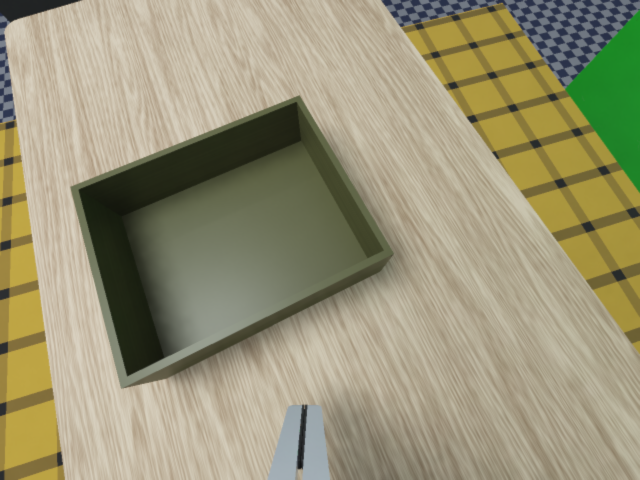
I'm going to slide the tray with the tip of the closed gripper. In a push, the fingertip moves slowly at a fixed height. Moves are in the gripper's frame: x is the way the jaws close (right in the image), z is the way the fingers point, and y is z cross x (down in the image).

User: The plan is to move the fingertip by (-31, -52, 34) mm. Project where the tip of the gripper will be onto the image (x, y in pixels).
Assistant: (249, 282)

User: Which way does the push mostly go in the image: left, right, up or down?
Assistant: up

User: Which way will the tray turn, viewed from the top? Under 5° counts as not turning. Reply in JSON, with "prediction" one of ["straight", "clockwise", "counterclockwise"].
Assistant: {"prediction": "straight"}

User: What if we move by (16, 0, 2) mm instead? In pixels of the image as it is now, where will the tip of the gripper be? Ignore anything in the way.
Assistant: (337, 405)

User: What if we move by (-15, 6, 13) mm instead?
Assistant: (278, 398)

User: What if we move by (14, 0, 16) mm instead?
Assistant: (333, 384)

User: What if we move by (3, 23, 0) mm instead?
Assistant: (312, 446)
